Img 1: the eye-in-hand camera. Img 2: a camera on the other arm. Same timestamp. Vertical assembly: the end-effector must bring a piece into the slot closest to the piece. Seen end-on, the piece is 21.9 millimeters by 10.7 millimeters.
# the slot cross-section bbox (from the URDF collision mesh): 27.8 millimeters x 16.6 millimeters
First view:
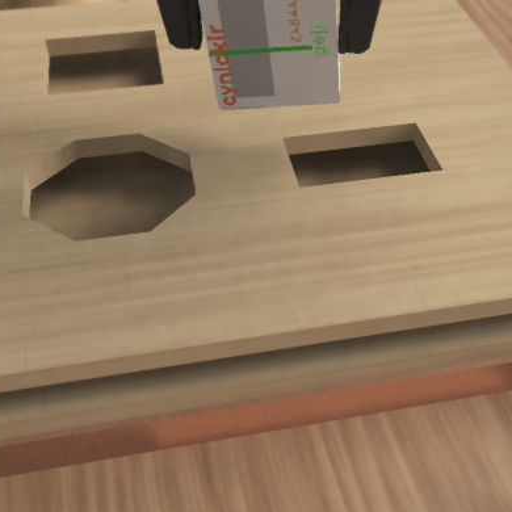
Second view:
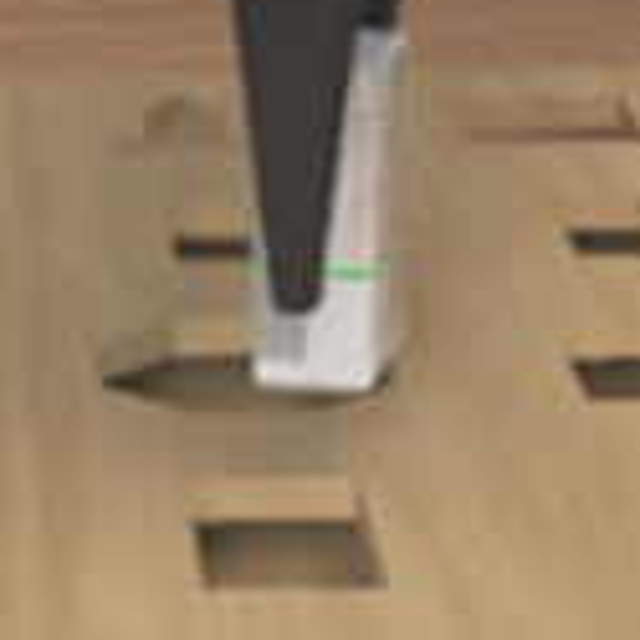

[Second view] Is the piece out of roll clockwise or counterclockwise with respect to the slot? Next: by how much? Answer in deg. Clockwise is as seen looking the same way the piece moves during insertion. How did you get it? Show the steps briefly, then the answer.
Across its bottom, its midline runs from (281, 361) to (378, 366)
Matched to the slot, that would run from (281, 364) to (378, 364)
So it's rolled about 14° clockwise
Answer: Clockwise, 14 degrees

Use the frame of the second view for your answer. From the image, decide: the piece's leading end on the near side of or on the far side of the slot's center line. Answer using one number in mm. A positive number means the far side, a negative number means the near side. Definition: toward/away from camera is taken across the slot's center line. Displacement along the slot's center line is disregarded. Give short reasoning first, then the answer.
The second view: bottom at (329, 364), slot at (282, 532)
The first view: bottom at (281, 93), slot at (360, 153)
Let g be the gap along the axis, d the offset away from the second view's camera, and s the offset to the right in the second view
s ≈ 4.1 mm
In the second view it looks 16.2 mm out along the axis: 0.93 g + 0.37 d = 16.2
In the first view it looks -15.6 mm across the axis (right is positive): -0.98 d - 0.22 s = -15.6
Solving: g = 11.5 mm, d = 15.0 mm
Answer: 15.0

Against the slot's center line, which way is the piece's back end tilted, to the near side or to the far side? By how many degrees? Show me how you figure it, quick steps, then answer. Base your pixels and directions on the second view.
Bottom at (329, 364)
10 mm back along its center line: (331, 262)
If it were straight, that would be at (331, 265)
The difference has a component of 3.1 px to the far side
At about 3.15 px/mm, that's 3.1 / 3.15 = 1.0 mm
Its back end leans asin(1.0 / 10) = 6° that way, so its bottom points to the near side
Answer: Far side, 6 degrees

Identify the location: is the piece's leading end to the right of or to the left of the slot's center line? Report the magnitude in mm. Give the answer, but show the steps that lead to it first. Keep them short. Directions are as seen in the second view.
Bottom at (329, 364), slot at (282, 532)
Gap along the axis ≈ 11.5 mm
Pushed straight in, it lands at (327, 475)
Its miss has a component of 43.6 px right
Scale that way ≈ 10.7 px/mm
Offset = 43.6 / 10.7 = 4.1 mm
Answer: Right, 4.1 mm
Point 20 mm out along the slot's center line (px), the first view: (368, 56)
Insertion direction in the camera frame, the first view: [-0.01, 0.68, 0.73]
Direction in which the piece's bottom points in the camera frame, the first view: [0.09, 0.67, 0.74]
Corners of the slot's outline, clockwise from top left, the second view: (183, 479), (357, 477), (390, 589), (202, 590)
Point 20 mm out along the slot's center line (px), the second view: (286, 329)
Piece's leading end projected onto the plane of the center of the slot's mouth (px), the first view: (281, 145)

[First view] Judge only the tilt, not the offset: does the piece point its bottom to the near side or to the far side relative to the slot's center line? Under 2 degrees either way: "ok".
ok

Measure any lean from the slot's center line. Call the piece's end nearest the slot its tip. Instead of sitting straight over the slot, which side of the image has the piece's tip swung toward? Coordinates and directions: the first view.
Right
